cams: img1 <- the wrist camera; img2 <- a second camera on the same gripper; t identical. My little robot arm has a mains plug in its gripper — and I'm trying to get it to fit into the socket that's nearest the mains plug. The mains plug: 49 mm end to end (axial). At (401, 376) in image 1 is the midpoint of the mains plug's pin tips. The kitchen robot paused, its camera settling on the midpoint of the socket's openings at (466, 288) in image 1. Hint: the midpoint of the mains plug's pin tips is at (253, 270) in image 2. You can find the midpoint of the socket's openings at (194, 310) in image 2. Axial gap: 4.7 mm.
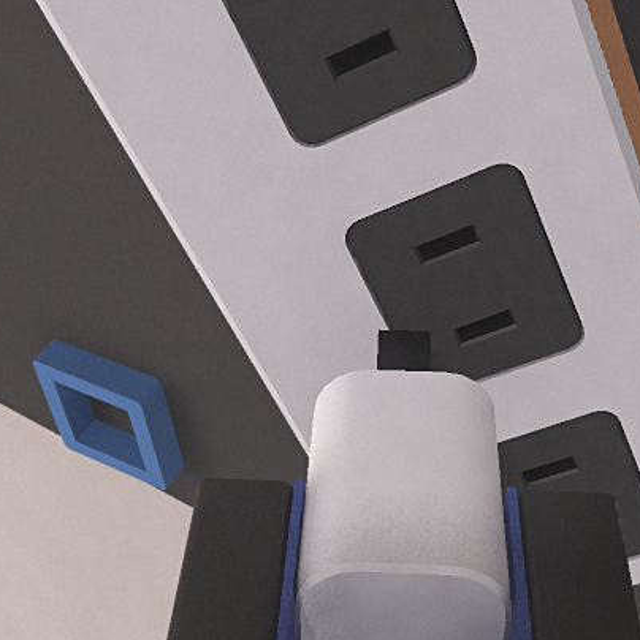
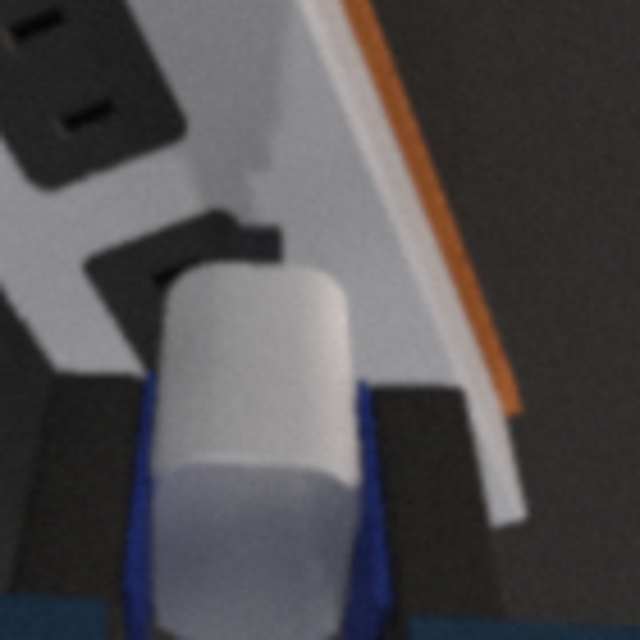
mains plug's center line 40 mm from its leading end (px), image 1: (399, 602)
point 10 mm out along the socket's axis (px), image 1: (469, 332)
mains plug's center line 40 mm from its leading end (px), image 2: (251, 493)
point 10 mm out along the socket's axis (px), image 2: (191, 356)
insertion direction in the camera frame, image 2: [0.09, -0.65, 0.75]
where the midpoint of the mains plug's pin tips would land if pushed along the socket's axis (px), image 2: (253, 249)
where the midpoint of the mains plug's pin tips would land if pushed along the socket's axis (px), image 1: (401, 355)

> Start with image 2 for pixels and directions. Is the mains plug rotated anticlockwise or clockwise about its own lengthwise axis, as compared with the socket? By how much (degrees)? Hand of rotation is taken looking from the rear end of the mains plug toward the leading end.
clockwise, 25°

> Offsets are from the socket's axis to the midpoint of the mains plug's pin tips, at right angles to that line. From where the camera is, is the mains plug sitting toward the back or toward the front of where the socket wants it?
front

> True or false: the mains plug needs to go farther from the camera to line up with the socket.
True

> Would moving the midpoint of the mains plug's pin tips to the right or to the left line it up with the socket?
left
